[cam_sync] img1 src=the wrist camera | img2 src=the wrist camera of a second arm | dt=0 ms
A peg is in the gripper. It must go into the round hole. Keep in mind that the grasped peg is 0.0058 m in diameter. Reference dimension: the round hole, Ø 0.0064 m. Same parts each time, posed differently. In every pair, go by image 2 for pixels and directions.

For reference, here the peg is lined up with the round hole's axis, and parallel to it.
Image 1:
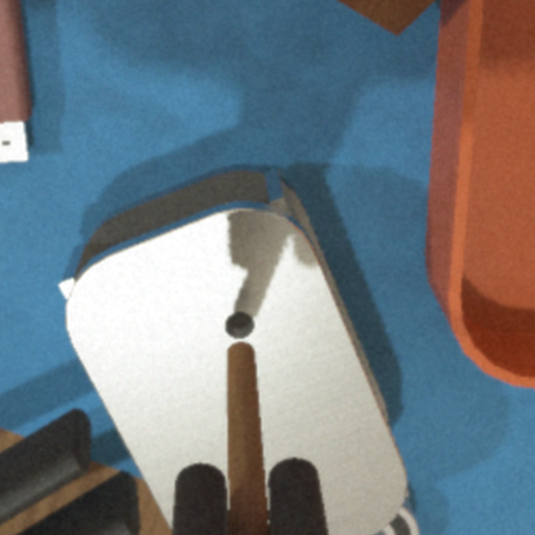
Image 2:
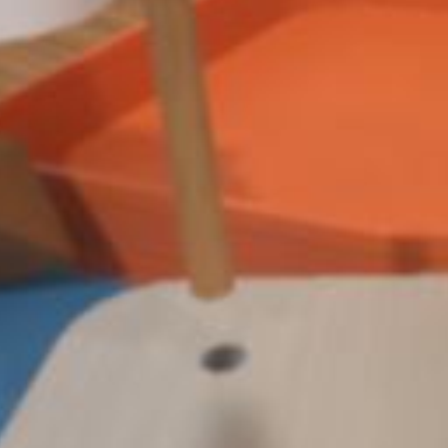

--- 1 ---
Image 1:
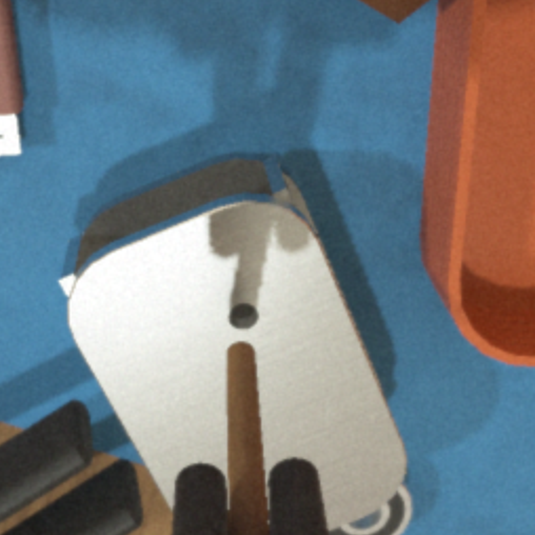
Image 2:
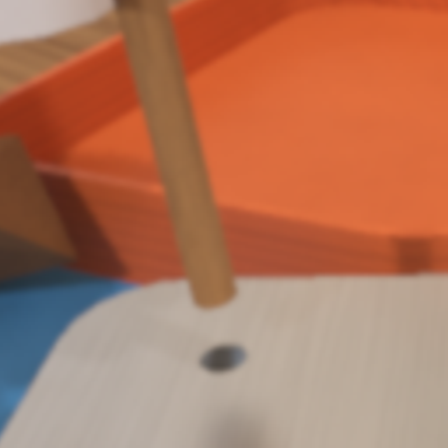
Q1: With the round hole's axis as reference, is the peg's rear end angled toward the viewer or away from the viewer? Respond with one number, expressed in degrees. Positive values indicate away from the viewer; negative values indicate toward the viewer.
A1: -1

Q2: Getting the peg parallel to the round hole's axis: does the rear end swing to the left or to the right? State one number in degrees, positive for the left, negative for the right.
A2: -4

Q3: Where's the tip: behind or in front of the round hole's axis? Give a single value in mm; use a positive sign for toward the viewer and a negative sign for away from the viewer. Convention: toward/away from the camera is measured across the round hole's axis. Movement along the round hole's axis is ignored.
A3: 2.1

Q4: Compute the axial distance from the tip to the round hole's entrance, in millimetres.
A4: 10.9

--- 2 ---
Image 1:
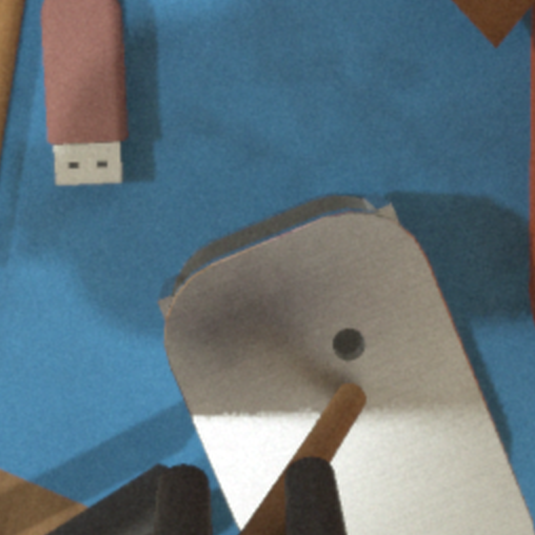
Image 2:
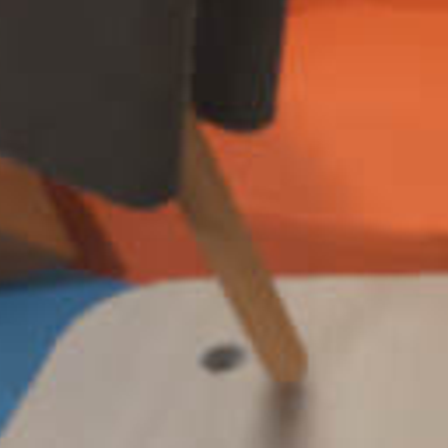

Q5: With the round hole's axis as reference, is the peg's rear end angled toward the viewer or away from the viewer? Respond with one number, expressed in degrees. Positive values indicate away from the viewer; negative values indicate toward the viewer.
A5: -21

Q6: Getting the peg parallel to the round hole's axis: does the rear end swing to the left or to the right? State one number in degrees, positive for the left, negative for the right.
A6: -11

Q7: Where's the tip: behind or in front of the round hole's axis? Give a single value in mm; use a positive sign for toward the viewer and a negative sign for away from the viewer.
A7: 5.8

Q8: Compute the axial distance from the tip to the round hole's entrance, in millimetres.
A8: 1.3
